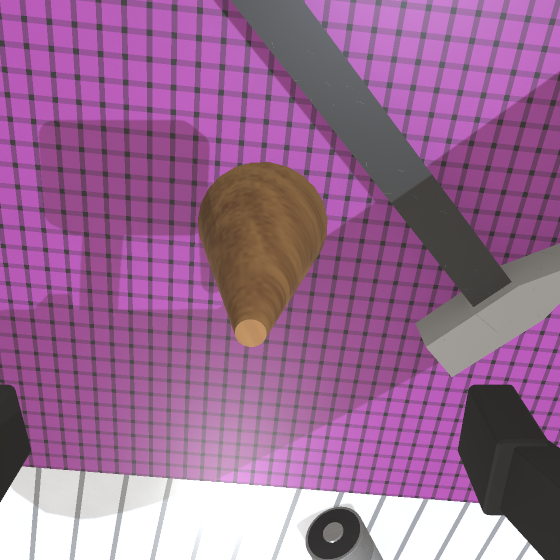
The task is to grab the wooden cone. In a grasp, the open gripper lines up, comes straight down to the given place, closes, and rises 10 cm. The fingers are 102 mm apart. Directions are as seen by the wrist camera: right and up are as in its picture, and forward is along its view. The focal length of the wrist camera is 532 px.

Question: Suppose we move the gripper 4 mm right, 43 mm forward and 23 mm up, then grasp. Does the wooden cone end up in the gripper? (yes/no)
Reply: yes

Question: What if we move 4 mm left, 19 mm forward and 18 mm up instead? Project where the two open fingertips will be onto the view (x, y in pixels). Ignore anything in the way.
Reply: [44, 333] and [424, 332]

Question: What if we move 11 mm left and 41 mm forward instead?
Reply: [51, 384] and [381, 384]
